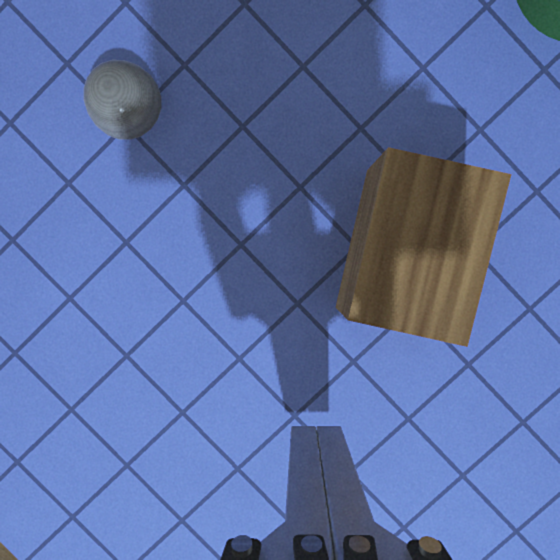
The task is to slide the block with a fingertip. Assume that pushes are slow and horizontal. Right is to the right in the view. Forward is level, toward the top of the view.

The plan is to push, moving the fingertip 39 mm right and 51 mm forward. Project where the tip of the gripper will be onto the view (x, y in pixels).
(428, 317)

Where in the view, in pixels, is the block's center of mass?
(412, 249)

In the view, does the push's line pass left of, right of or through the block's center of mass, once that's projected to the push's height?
Right of it

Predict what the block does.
It slides, and turns counterclockwise by about 15° (seen from above).
